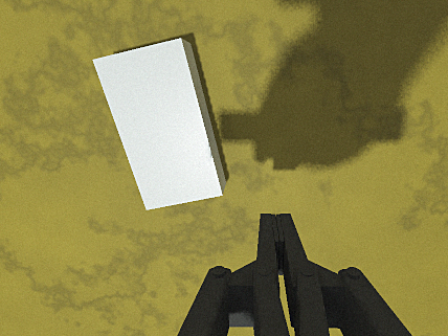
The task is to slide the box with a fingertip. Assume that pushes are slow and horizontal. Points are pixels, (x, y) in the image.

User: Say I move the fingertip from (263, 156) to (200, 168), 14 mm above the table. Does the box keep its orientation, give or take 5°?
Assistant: No.
